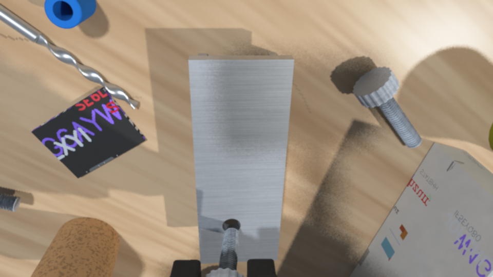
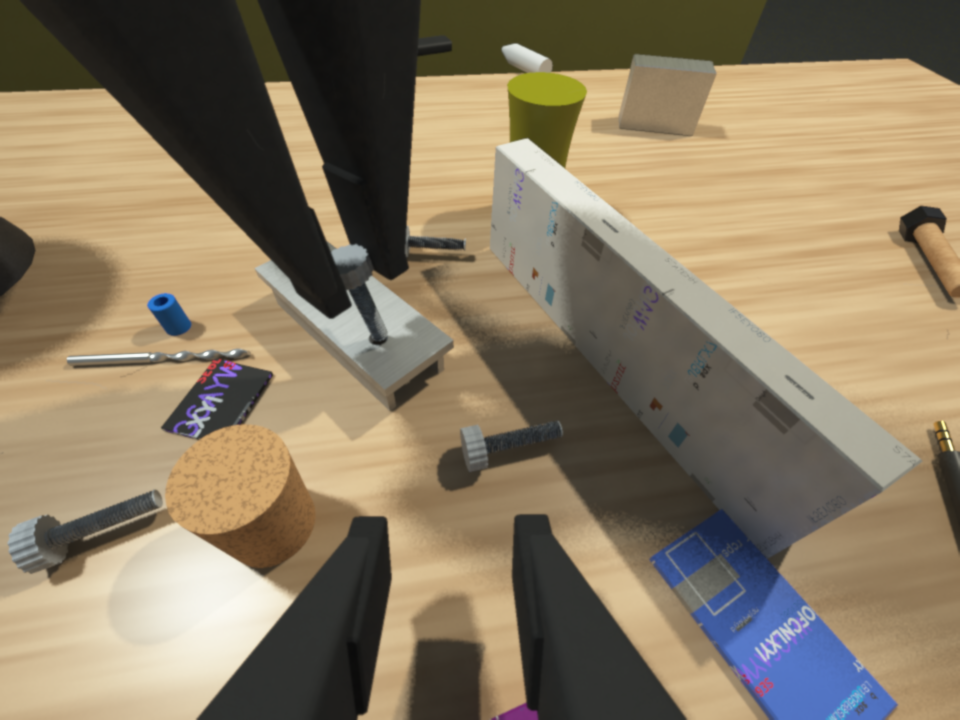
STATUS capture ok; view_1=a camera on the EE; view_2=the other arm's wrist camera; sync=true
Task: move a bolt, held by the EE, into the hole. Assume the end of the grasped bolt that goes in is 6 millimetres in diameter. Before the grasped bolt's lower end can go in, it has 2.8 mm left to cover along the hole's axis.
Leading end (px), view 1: [232, 234]
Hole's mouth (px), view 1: [231, 225]
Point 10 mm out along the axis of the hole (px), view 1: [232, 245]
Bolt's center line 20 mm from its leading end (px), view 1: [227, 271]
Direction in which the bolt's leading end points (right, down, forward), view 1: [0.04, -0.34, 0.94]
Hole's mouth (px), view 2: [378, 338]
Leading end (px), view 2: [380, 334]
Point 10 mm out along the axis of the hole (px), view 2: [374, 318]
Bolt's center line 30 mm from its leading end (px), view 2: [347, 267]
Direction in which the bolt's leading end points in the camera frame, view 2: [0.16, 0.64, 0.75]
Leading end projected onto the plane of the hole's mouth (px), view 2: [381, 340]
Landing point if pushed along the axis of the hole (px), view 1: [231, 228]
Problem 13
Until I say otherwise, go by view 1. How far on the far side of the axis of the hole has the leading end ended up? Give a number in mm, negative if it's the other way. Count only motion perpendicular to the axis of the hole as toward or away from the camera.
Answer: 1.5
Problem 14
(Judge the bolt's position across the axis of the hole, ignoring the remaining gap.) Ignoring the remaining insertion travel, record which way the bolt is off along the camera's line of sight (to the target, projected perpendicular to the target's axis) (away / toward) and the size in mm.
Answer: Away, 1.5 mm
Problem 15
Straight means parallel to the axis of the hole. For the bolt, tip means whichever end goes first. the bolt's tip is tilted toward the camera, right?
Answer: no
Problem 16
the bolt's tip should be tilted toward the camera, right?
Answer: yes
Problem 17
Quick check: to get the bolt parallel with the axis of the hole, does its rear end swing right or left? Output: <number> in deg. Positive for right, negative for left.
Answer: 6
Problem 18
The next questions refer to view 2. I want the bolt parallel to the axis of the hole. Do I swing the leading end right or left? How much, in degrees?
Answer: Left, 10°
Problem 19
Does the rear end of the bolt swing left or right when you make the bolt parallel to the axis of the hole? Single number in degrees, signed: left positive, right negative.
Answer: -10
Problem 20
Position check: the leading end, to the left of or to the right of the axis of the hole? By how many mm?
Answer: Right, 0.8 mm
